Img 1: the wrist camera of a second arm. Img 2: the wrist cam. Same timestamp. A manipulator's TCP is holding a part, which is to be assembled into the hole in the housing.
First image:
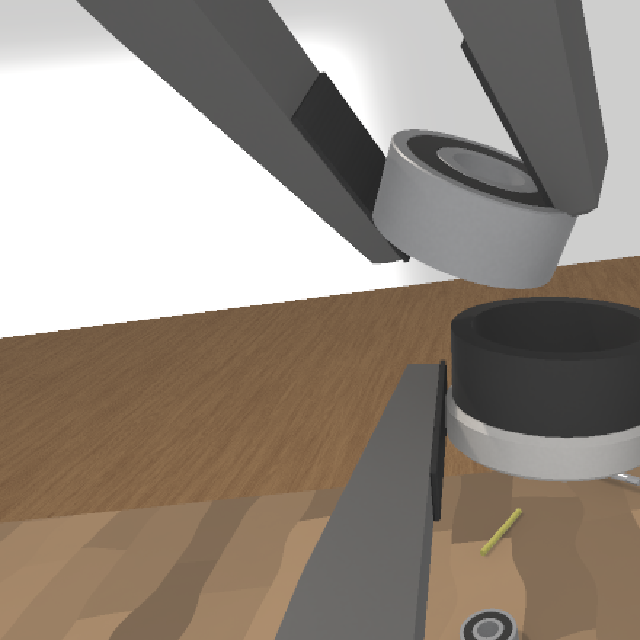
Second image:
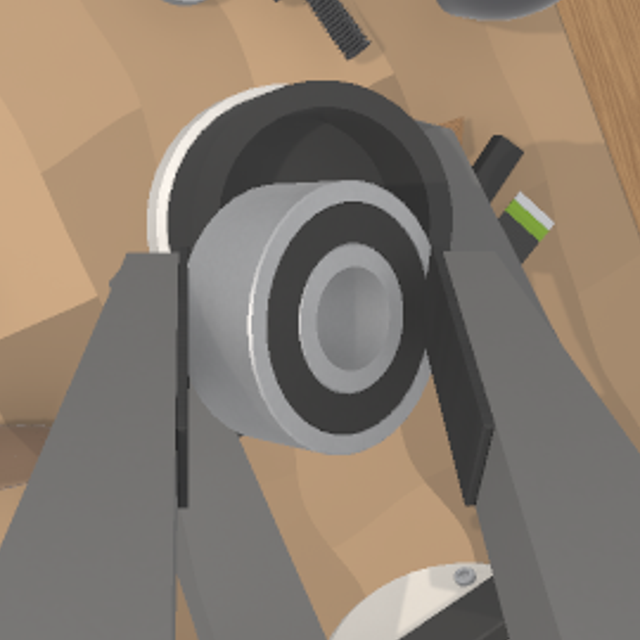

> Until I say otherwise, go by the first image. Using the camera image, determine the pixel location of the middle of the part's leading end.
(465, 241)
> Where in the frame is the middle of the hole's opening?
(558, 323)
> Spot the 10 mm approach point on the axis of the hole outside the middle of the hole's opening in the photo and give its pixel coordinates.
(560, 275)
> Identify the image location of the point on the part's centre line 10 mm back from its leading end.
(482, 190)
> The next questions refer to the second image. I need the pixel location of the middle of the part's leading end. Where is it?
(280, 312)
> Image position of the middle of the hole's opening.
(327, 222)
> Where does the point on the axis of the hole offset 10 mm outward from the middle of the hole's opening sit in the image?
(354, 221)
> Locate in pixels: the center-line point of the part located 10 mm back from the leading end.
(332, 317)
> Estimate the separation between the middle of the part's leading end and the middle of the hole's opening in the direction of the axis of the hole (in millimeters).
17.4 mm
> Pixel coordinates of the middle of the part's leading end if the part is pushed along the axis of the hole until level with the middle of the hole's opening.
(239, 305)
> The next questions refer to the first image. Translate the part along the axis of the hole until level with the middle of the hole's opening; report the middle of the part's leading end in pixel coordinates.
(466, 330)
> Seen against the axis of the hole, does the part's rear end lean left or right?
right
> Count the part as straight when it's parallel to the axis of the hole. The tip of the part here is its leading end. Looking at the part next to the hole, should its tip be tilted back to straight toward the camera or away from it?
Its tip should be tilted back toward the camera.
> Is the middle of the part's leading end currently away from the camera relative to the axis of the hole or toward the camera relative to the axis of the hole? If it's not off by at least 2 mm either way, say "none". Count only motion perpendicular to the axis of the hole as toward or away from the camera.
toward
